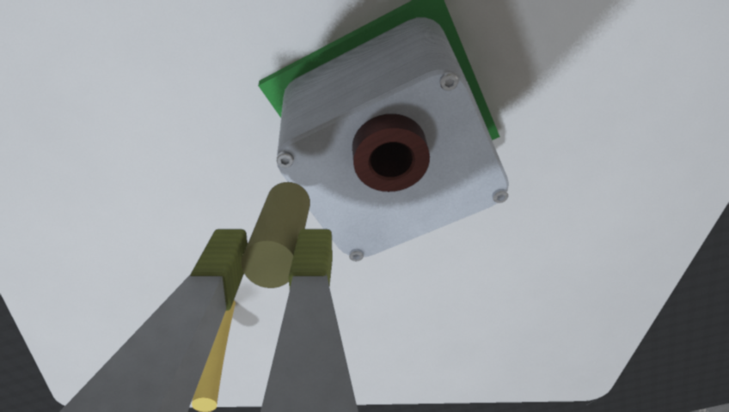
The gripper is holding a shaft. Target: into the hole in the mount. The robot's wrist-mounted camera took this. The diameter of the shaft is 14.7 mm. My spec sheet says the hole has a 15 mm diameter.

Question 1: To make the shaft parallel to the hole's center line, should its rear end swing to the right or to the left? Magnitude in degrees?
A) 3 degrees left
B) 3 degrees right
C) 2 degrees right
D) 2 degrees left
B
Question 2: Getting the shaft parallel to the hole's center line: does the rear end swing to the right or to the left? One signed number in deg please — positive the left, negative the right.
-3
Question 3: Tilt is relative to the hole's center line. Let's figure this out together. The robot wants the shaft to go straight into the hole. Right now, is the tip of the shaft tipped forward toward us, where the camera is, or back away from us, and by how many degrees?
Back away from us, 15 degrees.
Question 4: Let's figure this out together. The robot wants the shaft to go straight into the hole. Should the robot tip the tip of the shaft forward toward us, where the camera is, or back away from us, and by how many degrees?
Forward toward us, 15 degrees.
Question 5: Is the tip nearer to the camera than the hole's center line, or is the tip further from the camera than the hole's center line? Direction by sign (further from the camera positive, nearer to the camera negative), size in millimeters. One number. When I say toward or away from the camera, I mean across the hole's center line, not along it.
5
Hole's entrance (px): (391, 161)
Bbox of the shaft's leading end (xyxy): [267, 181, 310, 221]
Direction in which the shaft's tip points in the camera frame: [0.00, -0.41, 0.91]
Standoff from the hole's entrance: 14 mm
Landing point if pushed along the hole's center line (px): (290, 178)
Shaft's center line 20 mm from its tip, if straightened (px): (285, 242)
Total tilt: 15 degrees
